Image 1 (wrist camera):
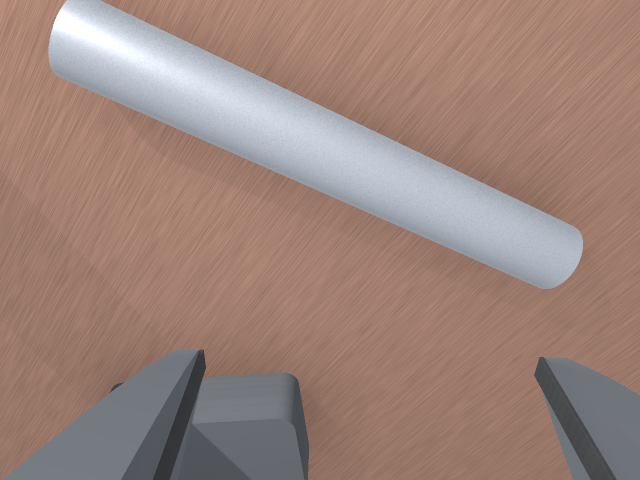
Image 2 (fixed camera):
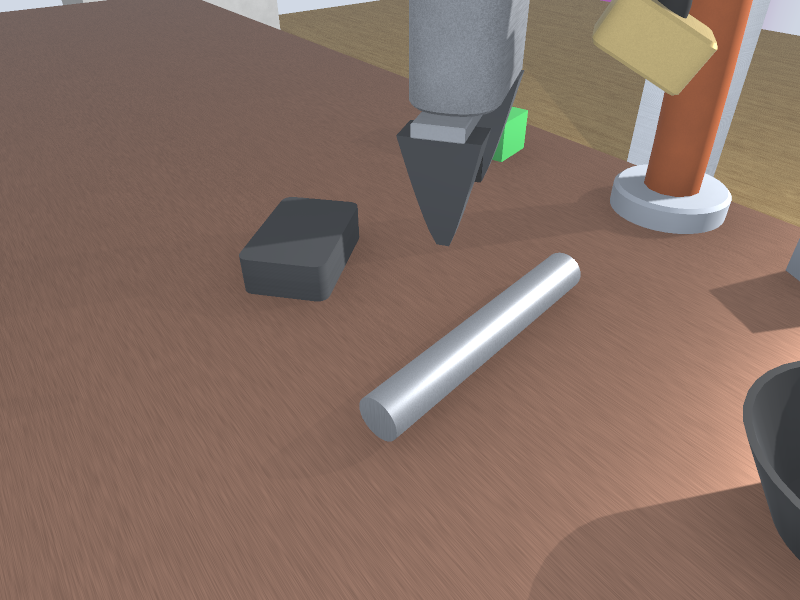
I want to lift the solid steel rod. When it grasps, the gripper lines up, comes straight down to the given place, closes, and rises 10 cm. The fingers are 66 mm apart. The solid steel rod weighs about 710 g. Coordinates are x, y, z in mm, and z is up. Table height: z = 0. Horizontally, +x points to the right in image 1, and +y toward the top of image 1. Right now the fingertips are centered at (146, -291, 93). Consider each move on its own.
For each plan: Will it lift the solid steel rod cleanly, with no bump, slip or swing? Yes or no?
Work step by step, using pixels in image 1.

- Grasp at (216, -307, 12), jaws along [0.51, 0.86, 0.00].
Open fingertips: (483, 305) and (610, 169)
Their height above the table: 12 mm
Way in: clear.
The fingers overlap it by 14 mm from their tips.
Width at the pads: 25 mm
Once gripped, the pads press on it about 5° from head-on.
Weight: about 710 g
Center of mass: (338, 157), 82 mm horizontally from the middle of where it's gripped
That's more twist than the pads can resist.
Answer: No

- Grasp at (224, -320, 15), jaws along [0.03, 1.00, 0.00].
Open fingertips: (538, 347) and (586, 196)
Their height above the table: 15 mm
Way in: clear.
The fingers overlap it by 10 mm from their tips.
They only catch its edge, so the first finger pushes it aside.
Answer: No

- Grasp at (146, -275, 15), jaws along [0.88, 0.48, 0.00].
Open fingertips: (269, 205) and (448, 114)
Their height above the table: 15 mm
Way in: clear.
The fingers overlap it by 11 mm from their tips.
They meet a corner or a slope.
That's too steep for friction to hold.
Answer: No

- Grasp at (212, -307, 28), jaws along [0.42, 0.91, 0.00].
Open fingertips: (493, 334) and (618, 181)
Their height above the table: 28 mm
Way in: clear.
Between the pads: nothing. They close 2 mm short of it.
Answer: No

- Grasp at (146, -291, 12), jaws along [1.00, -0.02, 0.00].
Open fingertips: (258, 200) and (445, 204)
Their height above the table: 12 mm
Way in: a finger hits the solid steel rod at (454, 222).
Answer: No

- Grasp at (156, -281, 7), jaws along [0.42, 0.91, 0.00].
Open fingertips: (341, 244) and (431, 82)
Their height above the table: 7 mm
Way in: clear.
The fingers overlap it by 19 mm from their tips.
Width at the pads: 25 mm
Once gripped, the pads press on it head-on.
Weight: about 710 g
Center of mass: (338, 157), 17 mm horizontally from the middle of where it's gripped
The pads can hold that.
Answer: Yes
